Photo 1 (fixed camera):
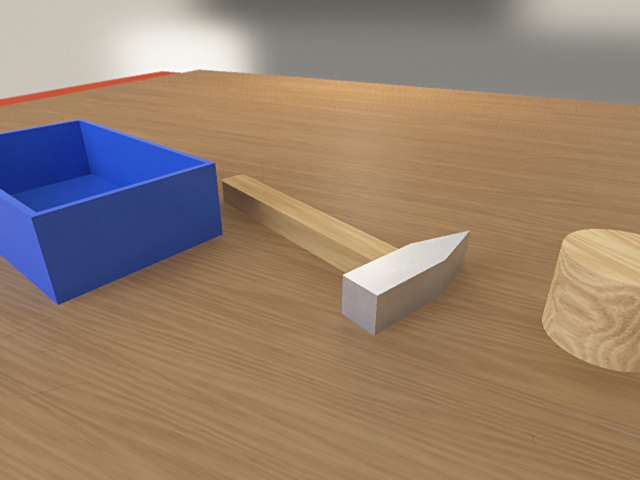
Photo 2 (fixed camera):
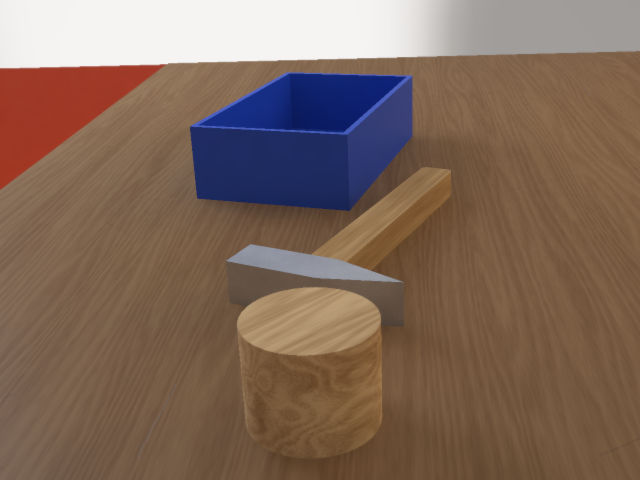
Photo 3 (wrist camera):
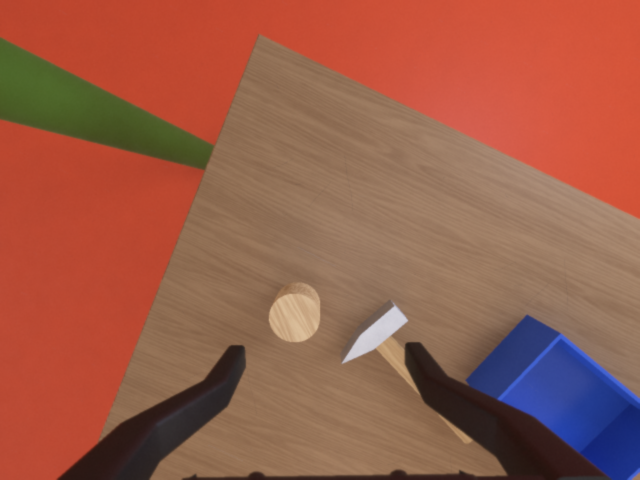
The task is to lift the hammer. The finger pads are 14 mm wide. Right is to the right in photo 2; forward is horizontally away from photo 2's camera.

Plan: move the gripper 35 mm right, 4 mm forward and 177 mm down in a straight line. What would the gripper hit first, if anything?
The wooden cylinder
